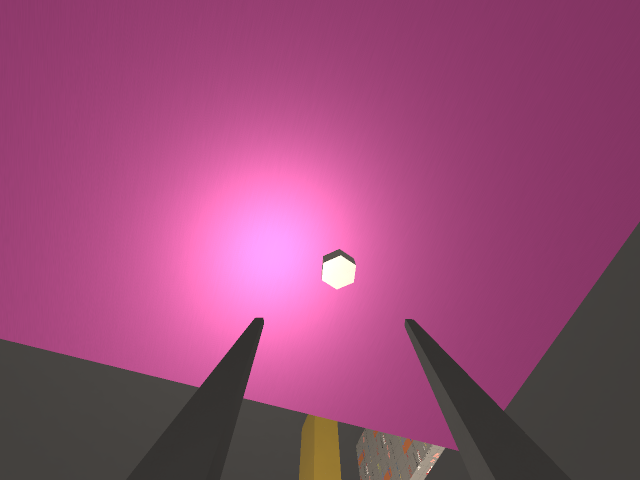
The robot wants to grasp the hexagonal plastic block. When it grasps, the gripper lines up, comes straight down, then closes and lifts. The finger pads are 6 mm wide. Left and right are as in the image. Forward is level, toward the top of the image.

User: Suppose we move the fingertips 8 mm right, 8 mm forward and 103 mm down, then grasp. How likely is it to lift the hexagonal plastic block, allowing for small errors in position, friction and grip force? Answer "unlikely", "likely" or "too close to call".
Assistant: too close to call
